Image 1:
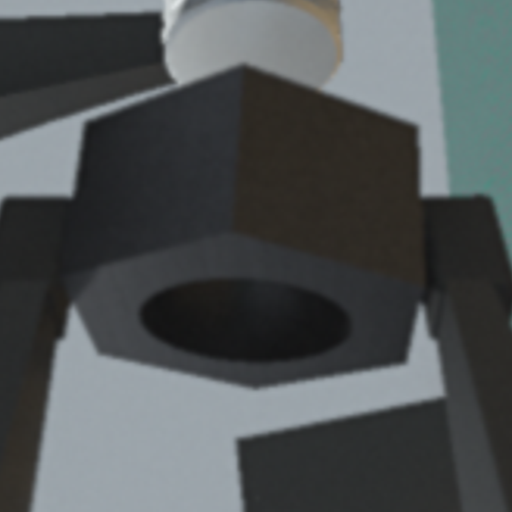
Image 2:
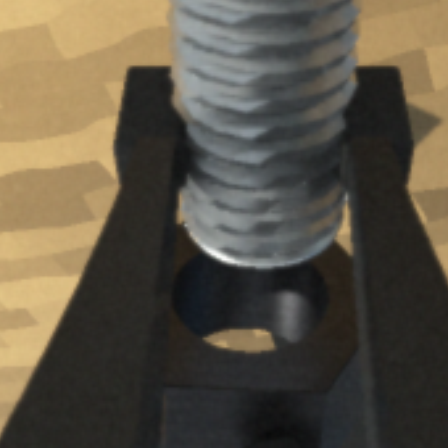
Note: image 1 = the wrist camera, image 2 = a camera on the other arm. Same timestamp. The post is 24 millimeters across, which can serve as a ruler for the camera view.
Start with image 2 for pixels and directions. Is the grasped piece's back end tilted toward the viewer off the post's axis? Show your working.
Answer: Leading end at (250, 292)
20 mm back along its center line: (246, 380)
If it were straight, that would be at (251, 374)
The difference has a component of 6.2 px toward the viewer
At about 4.86 px/mm, that's 6.2 / 4.86 = 1.3 mm
Its back end leans asin(1.3 / 20) = 4° that way, so its leading end points away from the viewer
Answer: Yes

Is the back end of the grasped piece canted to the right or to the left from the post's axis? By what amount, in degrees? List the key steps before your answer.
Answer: Leading end at (250, 292)
20 mm back along its center line: (246, 380)
If it were straight, that would be at (251, 374)
The difference has a component of 5.3 px to the left
At about 5.93 px/mm, that's 5.3 / 5.93 = 0.9 mm
Its back end leans asin(0.9 / 20) = 3° that way, so its leading end points to the right
Answer: 3° left

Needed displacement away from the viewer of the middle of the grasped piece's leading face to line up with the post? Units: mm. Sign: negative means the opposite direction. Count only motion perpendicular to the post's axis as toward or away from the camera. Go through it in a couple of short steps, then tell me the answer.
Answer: Image 2: leading end at (250, 292), post at (264, 213)
Image 1: leading end at (254, 172), post at (253, 59)
Let g be the gap along the axis, d the offset away from image 2's camera, and s the offset to the right in image 2
s ≈ -2.1 mm
In image 2 it looks 12.2 mm out along the axis: 0.75 g - 0.66 d - 0.01 s = 12.2
In image 1 it looks -0.1 mm across the axis (right is positive): 1.0 d - 0.01 s = -0.1
Solving: g = 16.1 mm, d = -0.1 mm
Answer: +0.1
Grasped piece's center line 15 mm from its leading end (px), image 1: (247, 281)
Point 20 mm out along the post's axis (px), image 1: (255, 188)
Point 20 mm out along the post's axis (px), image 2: (264, 308)
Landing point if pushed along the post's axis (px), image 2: (249, 213)
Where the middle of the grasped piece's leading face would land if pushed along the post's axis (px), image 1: (253, 70)

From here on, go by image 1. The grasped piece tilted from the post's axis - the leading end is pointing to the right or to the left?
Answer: Right

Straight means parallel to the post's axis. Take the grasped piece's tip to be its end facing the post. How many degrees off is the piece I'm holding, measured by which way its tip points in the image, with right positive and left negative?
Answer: 4°

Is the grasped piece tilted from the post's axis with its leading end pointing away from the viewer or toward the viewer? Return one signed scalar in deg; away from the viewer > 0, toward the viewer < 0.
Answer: -3

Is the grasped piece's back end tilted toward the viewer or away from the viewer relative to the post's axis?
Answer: Away
